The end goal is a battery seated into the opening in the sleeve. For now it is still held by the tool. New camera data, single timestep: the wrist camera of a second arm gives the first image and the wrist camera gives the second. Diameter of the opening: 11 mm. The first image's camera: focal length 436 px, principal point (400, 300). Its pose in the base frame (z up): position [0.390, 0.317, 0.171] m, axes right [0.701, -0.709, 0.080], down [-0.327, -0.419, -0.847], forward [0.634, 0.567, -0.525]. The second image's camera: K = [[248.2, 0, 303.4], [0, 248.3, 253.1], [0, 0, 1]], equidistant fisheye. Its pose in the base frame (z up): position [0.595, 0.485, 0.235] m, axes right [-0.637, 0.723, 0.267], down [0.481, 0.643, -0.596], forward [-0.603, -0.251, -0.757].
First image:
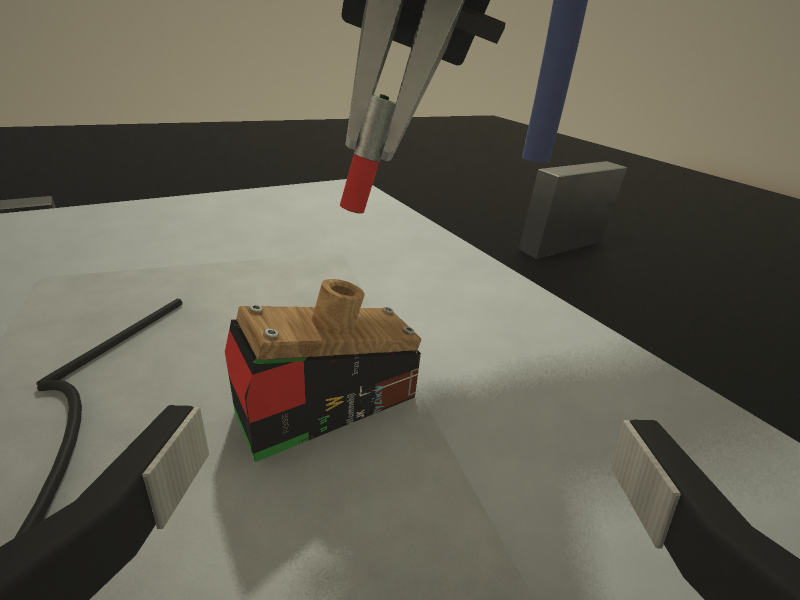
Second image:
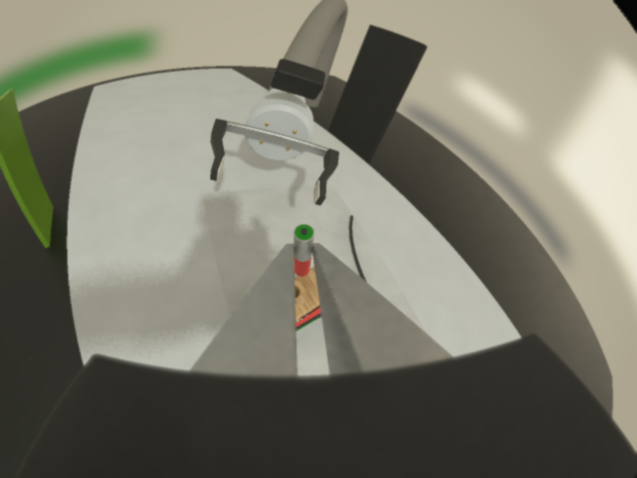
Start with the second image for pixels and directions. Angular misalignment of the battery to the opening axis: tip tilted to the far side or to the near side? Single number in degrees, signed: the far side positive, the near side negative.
0
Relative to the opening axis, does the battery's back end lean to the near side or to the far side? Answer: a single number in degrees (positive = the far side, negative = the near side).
0
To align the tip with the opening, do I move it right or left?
Left
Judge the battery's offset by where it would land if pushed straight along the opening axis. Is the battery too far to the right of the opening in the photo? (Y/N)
Y
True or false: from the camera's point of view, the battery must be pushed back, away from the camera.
False
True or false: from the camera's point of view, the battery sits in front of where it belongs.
False
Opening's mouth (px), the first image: (343, 288)
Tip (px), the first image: (351, 209)
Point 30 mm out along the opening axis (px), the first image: (362, 226)
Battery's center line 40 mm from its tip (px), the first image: (380, 109)
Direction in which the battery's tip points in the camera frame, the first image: [-0.32, 0.88, 0.36]
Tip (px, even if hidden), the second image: (301, 269)
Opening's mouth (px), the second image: (292, 291)
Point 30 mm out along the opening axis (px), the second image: (292, 276)
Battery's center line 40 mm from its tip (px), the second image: (303, 236)
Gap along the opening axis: 36.2 mm
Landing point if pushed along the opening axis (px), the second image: (300, 288)
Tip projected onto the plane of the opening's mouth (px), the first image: (329, 286)
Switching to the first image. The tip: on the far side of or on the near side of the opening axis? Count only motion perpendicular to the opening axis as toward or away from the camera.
Near side
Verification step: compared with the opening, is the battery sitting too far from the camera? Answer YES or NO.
NO
